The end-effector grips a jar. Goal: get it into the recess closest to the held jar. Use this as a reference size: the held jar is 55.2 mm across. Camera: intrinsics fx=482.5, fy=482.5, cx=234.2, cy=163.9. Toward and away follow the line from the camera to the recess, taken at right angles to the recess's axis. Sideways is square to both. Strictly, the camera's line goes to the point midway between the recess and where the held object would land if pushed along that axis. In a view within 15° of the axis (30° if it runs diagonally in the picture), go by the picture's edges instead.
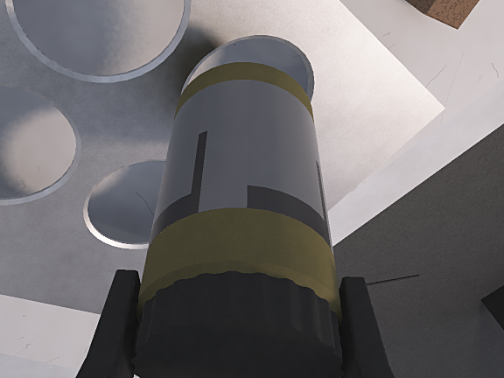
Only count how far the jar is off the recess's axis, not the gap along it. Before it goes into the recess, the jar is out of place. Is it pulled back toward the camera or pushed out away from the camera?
Pulled back
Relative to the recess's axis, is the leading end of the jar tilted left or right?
Right
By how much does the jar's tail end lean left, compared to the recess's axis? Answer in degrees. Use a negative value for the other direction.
17
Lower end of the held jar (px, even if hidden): [244, 118]
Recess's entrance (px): [248, 100]
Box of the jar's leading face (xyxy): [181, 64, 307, 164]
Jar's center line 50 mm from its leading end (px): [241, 211]
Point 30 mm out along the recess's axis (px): [271, 142]
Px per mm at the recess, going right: 2.3
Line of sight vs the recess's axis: 39 degrees
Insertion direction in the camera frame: [-0.28, -0.65, 0.71]
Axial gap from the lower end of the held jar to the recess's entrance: 17.2 mm
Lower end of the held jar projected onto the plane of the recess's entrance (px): [232, 95]
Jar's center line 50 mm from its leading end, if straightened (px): [288, 206]
